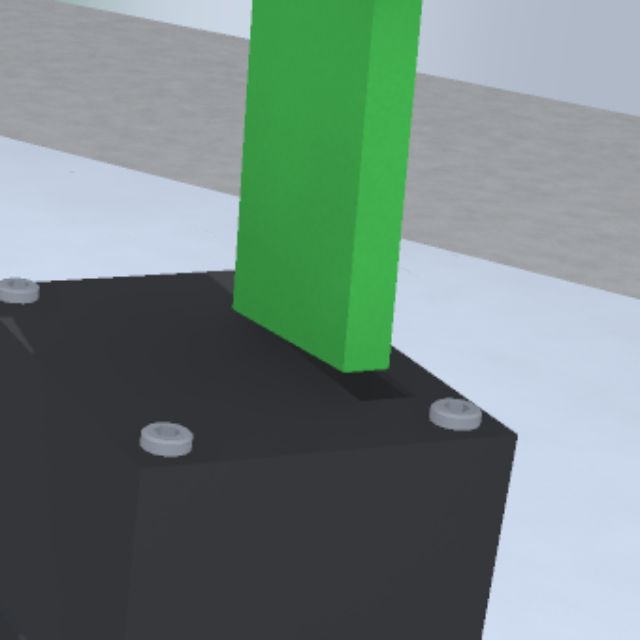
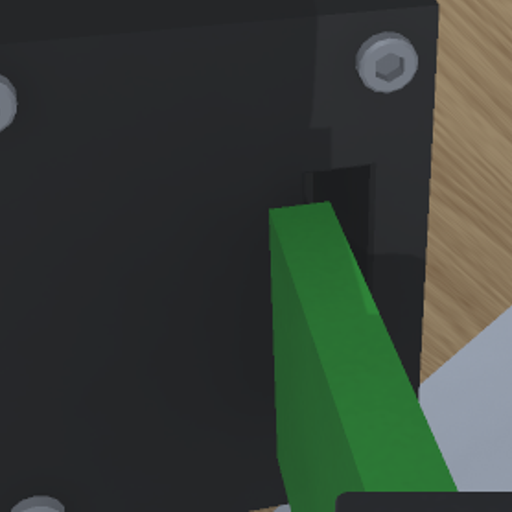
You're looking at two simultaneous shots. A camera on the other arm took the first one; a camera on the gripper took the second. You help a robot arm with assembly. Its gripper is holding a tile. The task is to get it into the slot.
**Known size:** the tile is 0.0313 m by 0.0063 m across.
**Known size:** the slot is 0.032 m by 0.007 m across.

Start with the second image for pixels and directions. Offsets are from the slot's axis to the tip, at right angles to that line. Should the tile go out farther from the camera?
No

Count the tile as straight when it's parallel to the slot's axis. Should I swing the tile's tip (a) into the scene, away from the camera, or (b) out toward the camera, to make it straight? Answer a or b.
b

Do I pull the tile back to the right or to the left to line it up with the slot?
right

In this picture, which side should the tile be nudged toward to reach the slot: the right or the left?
It should be nudged toward the right.
